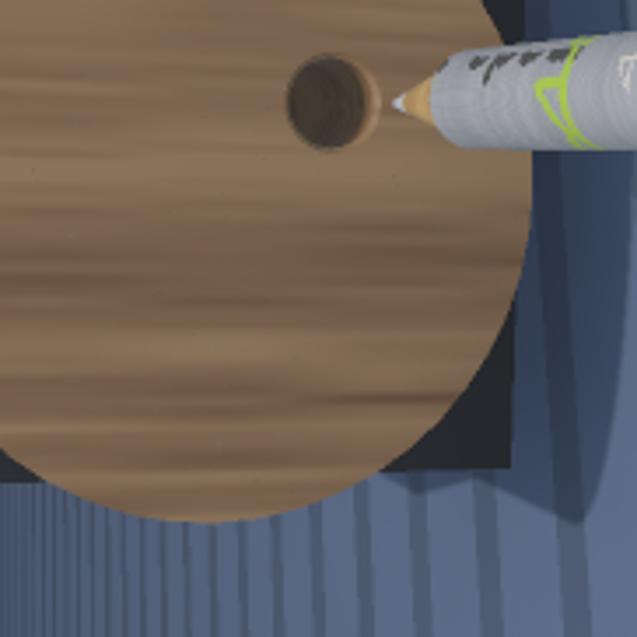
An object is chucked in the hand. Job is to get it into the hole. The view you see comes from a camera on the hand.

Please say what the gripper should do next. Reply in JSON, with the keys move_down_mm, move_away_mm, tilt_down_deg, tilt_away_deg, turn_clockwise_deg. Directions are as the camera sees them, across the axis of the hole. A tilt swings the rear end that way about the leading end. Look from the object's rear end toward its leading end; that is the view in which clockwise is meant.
{"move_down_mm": -0.8, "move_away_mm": -0.3, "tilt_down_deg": -1, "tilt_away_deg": -4, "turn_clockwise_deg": 0}

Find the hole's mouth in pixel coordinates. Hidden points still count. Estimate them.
[333, 102]

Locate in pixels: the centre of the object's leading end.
[397, 103]

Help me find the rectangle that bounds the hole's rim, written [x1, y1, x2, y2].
[290, 58, 375, 147]

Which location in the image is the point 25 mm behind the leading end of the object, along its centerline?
[490, 98]

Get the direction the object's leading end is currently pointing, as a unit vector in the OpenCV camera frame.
[-0.34, -0.02, 0.94]

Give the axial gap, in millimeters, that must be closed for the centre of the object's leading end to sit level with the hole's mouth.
24 mm

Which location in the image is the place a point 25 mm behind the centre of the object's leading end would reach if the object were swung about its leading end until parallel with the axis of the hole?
[477, 96]

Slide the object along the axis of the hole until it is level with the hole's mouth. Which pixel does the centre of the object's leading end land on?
[335, 108]
